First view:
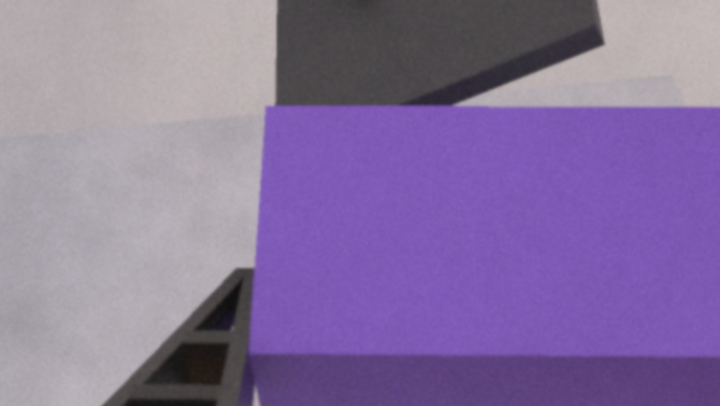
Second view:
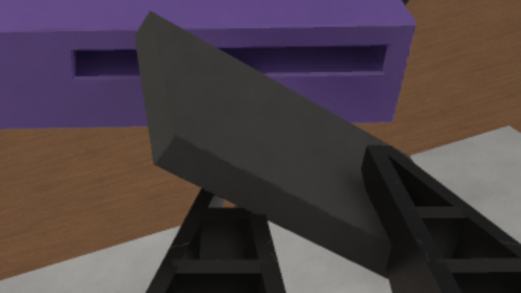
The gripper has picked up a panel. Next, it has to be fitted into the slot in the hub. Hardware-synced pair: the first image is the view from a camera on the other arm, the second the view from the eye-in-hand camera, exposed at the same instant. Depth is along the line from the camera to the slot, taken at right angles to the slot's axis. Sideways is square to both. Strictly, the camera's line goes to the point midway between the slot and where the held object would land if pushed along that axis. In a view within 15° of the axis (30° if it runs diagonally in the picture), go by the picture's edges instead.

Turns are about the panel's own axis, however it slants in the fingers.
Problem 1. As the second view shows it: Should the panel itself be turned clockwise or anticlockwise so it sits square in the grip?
Anticlockwise
